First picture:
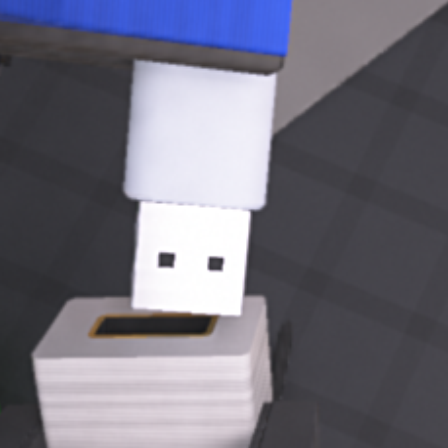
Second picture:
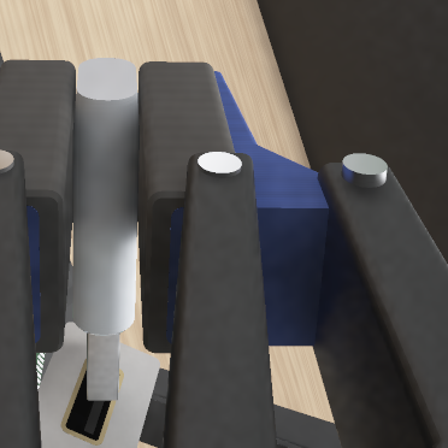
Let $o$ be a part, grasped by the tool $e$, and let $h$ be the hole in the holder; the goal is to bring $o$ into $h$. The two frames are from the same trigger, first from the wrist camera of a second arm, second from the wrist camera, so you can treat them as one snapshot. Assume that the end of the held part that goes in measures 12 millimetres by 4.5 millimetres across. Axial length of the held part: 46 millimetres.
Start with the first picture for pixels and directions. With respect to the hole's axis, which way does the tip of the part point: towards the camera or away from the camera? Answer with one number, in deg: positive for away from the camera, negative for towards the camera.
-15.9
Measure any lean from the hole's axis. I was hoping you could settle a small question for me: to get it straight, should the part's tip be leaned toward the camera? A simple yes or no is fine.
No
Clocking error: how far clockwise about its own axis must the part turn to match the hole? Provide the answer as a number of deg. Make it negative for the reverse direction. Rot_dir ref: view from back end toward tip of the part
13.9
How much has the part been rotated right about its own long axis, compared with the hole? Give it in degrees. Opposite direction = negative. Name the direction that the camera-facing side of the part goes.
13.9
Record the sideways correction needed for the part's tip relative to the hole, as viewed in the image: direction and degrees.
Right, 10.6°
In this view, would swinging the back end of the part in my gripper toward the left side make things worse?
No
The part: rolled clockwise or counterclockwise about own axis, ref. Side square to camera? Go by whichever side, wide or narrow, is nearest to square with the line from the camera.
counterclockwise
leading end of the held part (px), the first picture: (185, 310)
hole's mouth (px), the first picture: (154, 325)
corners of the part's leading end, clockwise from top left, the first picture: (129, 304), (237, 311), (241, 317), (130, 309)
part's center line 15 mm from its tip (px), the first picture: (197, 176)
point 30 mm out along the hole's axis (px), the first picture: (123, 59)
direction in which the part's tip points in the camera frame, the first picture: [-0.10, 0.99, 0.09]
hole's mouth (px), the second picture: (93, 399)
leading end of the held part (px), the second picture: (103, 371)
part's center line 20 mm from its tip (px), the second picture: (104, 254)
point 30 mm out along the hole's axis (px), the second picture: (157, 252)
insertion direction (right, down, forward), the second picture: [-0.29, 0.82, 0.49]
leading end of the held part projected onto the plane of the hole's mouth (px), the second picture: (99, 379)
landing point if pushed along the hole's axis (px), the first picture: (187, 324)
